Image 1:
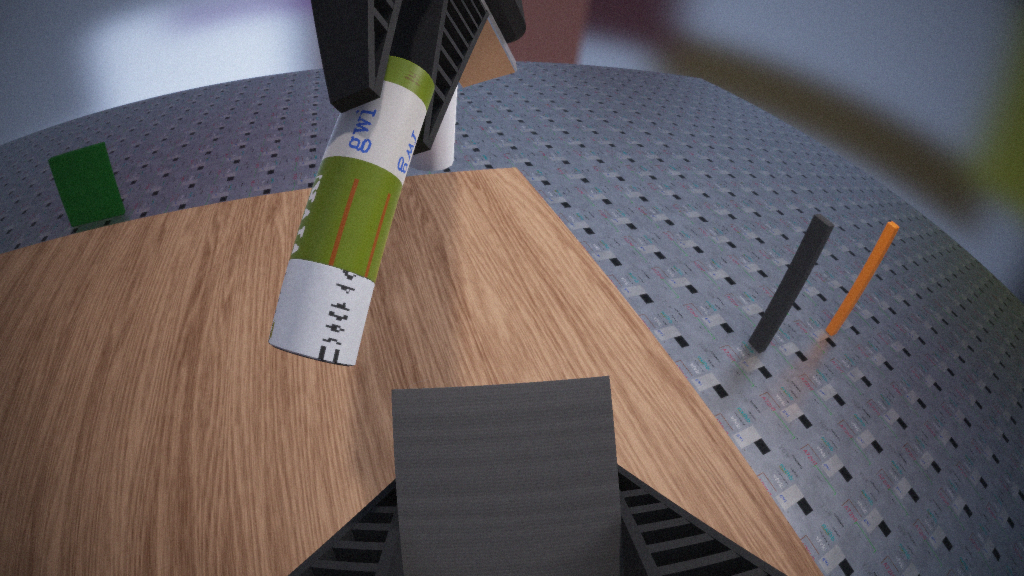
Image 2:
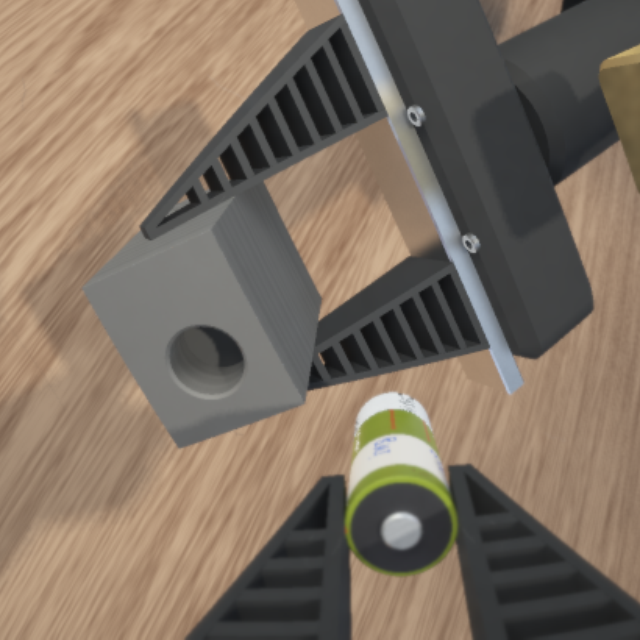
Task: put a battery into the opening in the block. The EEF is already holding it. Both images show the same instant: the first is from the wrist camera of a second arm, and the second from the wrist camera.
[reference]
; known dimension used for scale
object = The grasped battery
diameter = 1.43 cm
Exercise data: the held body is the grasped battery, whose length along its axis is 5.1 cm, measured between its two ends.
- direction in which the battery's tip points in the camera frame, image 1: [-0.21, 0.96, -0.17]
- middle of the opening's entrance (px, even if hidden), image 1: (482, 390)
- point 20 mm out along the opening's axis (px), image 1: (476, 297)
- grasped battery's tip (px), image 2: (392, 427)
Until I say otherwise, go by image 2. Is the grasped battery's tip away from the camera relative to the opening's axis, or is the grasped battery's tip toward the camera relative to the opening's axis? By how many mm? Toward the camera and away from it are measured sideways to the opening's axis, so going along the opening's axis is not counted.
4.2 mm away
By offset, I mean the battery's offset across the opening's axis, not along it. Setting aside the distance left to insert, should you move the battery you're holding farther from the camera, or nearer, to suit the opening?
Nearer
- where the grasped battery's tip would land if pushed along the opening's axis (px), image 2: (391, 416)
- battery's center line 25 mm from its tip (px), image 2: (396, 468)
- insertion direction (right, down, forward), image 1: [0.07, 0.96, -0.29]
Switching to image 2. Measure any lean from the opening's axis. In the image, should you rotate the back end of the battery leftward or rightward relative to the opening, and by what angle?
Rightward, 4°
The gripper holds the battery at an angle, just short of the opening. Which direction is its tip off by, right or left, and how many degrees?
Right, 4 degrees
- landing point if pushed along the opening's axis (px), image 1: (310, 383)
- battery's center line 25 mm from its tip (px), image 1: (352, 204)
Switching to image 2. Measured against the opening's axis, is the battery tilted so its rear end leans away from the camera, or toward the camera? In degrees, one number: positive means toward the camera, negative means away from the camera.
17
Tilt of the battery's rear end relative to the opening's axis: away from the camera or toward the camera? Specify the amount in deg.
17° toward
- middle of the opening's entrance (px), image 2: (205, 363)
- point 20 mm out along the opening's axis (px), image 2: (182, 416)
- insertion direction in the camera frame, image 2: [-0.03, -0.24, 0.97]
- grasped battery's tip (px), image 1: (311, 355)
